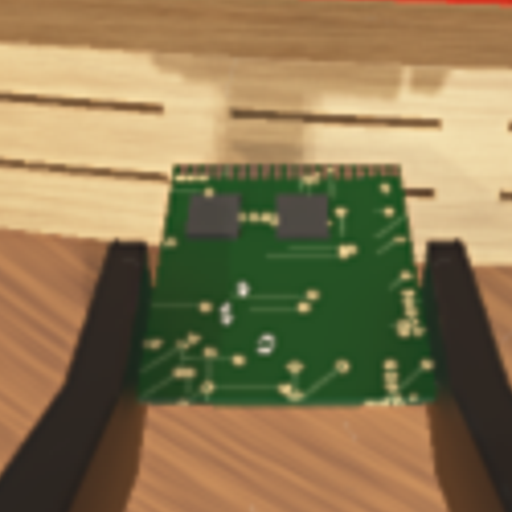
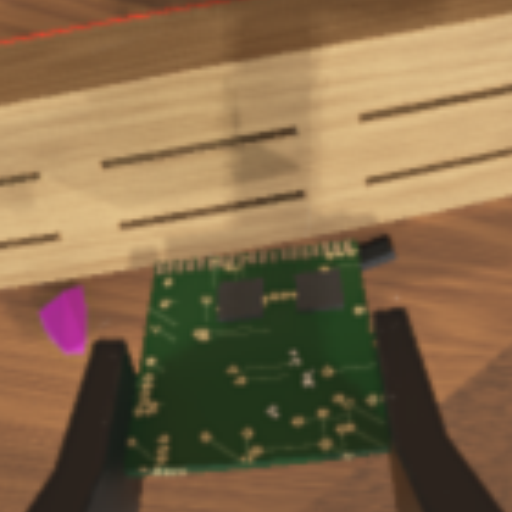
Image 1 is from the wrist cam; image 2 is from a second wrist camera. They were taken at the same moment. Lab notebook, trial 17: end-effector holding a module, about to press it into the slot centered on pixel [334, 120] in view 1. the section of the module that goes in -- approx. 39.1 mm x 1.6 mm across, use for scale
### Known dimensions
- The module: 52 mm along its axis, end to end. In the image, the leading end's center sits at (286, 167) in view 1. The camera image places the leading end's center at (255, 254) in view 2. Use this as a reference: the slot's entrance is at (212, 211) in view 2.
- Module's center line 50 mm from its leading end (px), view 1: (286, 390)
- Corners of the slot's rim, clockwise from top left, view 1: (230, 110), (440, 120), (439, 129), (230, 118)
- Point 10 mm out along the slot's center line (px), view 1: (331, 148)
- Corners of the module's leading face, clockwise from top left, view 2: (155, 261), (355, 238), (356, 244), (157, 268)
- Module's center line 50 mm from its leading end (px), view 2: (255, 453)
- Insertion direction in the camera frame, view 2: [-0.11, -0.46, 0.88]
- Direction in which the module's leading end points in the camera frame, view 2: [0.00, -0.42, 0.91]
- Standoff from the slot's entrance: 16.5 mm
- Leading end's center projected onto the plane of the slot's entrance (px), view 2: (246, 204)
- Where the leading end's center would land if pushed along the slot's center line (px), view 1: (295, 119)
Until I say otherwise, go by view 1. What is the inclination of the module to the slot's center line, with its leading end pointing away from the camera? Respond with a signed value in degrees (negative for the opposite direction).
-3
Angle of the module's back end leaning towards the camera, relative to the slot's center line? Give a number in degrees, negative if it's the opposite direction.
-3
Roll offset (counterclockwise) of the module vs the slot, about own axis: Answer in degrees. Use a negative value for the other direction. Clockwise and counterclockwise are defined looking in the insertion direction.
0
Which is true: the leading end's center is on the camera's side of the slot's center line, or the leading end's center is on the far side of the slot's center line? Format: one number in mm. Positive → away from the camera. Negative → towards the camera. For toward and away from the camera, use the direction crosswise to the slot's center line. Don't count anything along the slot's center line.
1.1
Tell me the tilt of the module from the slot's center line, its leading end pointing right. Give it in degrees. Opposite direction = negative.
-6
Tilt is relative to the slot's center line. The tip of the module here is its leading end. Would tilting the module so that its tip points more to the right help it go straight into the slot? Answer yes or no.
yes
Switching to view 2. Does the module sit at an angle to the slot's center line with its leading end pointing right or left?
Right
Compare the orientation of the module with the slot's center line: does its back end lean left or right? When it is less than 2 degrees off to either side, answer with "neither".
Left
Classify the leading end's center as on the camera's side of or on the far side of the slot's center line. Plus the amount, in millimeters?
Camera's side, 0.6 mm
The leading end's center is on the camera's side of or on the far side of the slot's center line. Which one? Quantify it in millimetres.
Camera's side, 0.6 mm
